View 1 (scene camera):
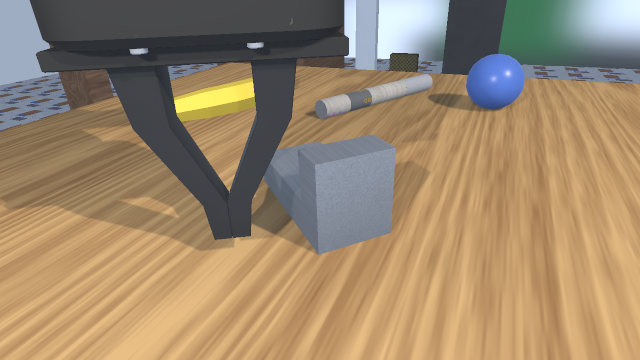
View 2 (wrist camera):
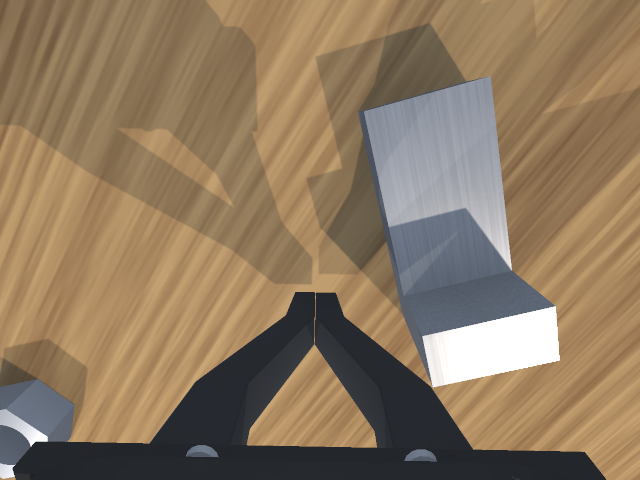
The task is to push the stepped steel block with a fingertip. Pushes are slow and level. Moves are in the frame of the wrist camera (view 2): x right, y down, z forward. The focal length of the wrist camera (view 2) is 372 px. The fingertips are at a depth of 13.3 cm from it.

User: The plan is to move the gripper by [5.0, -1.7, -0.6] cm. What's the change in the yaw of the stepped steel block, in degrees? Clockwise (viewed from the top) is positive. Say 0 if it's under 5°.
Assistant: -43

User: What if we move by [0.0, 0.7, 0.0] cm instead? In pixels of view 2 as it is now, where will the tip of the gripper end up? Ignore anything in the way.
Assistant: [315, 326]
